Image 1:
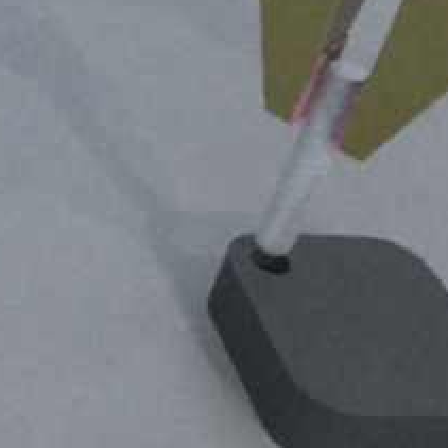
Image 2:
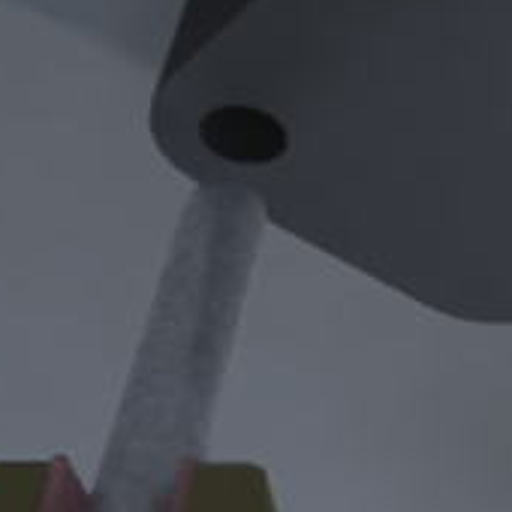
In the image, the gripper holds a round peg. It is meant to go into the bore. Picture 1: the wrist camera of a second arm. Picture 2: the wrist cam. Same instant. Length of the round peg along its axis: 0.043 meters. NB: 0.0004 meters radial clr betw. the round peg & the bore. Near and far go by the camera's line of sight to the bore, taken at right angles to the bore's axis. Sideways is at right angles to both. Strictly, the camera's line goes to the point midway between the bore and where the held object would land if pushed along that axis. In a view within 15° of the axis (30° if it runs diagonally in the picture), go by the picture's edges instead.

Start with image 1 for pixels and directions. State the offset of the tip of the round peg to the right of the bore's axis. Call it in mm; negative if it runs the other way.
-1

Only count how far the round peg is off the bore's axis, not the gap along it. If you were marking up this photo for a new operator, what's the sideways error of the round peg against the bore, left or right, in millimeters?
Left, 1 mm
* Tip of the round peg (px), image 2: (232,188)
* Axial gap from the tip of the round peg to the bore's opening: 4 mm
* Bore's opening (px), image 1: (270,261)
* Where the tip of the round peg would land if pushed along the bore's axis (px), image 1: (262,265)
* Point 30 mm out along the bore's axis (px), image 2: (165,438)
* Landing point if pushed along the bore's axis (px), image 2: (240,154)
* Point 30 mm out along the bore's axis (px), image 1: (321,145)

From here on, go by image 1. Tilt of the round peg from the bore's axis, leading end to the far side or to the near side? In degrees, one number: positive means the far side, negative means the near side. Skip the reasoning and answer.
-3

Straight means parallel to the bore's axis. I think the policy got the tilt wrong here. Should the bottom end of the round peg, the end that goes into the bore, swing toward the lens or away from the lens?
away
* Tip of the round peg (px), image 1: (268,250)
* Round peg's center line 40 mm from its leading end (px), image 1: (343,83)

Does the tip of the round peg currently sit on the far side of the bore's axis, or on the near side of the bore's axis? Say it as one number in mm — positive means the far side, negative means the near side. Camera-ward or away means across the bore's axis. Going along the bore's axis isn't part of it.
-3
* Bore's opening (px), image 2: (243,135)
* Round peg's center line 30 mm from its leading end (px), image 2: (145,497)
